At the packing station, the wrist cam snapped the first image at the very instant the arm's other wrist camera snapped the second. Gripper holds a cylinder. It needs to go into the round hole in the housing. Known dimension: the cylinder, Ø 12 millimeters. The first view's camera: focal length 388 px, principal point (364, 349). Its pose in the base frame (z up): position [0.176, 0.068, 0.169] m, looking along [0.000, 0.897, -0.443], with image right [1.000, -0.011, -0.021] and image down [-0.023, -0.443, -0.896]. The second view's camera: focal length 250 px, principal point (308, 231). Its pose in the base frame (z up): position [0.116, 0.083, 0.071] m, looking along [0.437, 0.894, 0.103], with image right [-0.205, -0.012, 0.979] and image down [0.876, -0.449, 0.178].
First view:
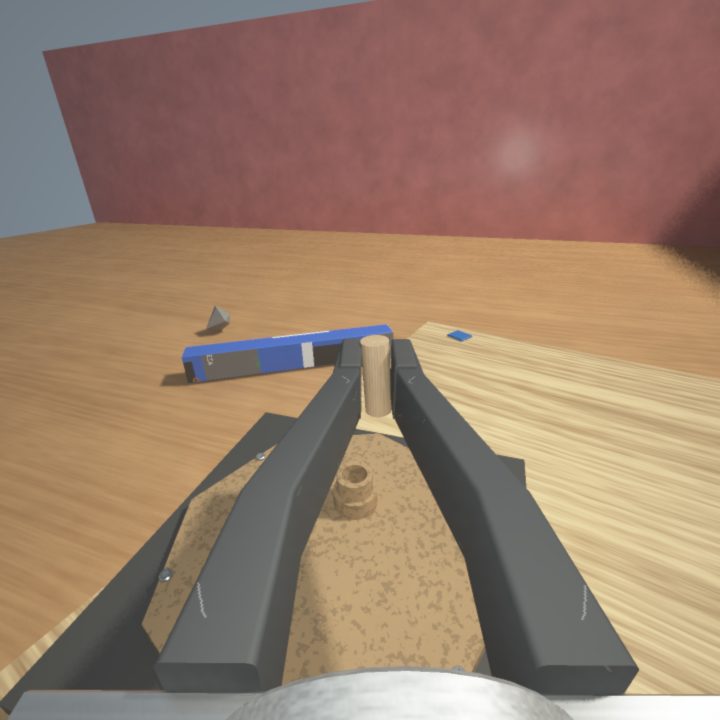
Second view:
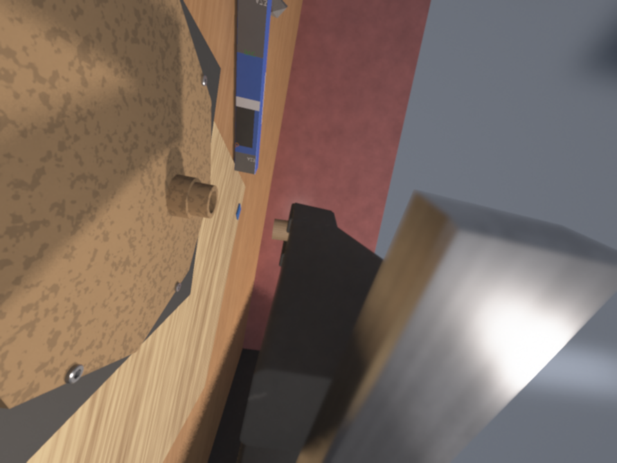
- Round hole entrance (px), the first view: (354, 473)
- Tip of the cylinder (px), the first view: (378, 409)
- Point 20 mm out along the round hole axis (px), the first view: (353, 441)
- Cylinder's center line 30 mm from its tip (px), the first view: (375, 350)
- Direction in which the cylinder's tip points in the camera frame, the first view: [0.06, 0.90, 0.42]
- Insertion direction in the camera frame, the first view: [0.02, 0.90, 0.44]
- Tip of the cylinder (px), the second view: (273, 228)
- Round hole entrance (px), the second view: (212, 202)
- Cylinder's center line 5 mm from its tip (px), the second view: (281, 229)
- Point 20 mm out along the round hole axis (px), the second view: (250, 209)
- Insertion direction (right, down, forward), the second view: [-0.98, -0.18, -0.10]
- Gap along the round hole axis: 33.2 mm
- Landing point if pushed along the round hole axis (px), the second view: (215, 218)
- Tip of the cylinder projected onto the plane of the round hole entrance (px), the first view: (378, 465)
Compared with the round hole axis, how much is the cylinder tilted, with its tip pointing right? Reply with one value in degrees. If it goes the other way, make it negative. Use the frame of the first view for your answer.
2
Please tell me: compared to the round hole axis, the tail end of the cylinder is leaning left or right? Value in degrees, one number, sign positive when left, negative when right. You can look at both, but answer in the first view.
2
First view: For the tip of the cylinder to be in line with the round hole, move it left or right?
Left
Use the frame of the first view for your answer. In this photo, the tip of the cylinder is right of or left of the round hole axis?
Right
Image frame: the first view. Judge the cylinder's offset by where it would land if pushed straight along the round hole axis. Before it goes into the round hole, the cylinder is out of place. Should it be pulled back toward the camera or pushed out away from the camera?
Pulled back
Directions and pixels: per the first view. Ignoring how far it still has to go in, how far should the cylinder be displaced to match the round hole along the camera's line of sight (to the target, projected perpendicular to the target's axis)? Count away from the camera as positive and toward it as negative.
-5.5 mm
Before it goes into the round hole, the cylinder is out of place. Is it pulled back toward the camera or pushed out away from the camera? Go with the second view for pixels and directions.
Pushed out
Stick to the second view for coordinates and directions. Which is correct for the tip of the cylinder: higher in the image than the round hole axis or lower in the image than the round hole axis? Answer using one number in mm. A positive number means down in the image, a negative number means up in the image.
8.5
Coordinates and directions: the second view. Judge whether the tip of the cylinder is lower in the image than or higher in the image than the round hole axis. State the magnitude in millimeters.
Lower, 8.5 mm
